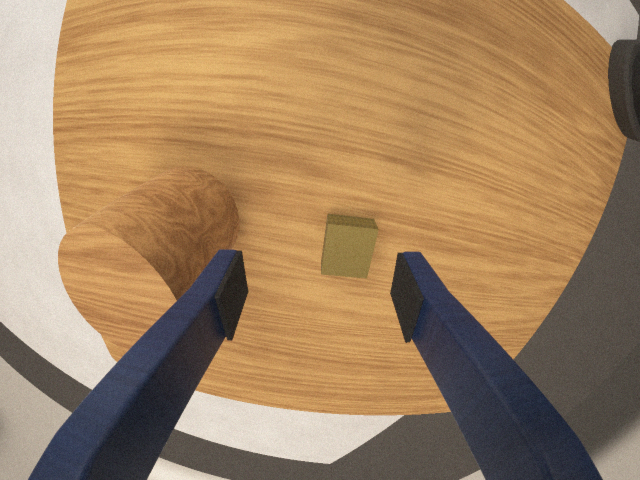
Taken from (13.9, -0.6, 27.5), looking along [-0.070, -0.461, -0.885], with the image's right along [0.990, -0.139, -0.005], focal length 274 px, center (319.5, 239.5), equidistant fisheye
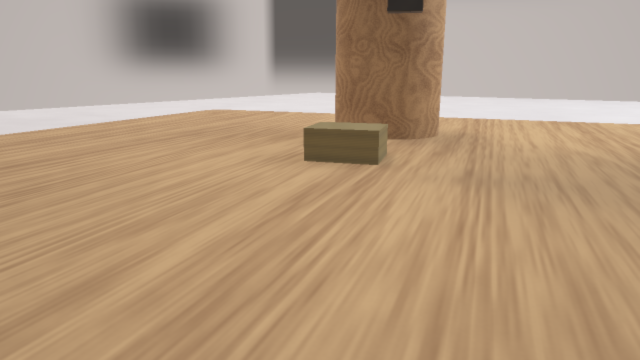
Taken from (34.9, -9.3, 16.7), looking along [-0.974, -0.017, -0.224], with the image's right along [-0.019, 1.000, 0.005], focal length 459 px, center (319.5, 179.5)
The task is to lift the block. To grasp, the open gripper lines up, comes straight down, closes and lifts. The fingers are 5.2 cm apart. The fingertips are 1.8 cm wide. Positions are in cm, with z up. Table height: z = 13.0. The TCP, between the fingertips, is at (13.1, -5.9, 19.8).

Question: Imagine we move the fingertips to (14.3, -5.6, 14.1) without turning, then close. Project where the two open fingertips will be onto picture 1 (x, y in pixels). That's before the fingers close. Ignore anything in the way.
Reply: (292, 202) and (391, 203)

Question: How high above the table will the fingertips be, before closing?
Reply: 1.1 cm

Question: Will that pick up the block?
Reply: No.

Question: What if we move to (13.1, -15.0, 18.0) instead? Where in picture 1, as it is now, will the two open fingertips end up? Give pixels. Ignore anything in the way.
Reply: (297, 376) and (382, 375)
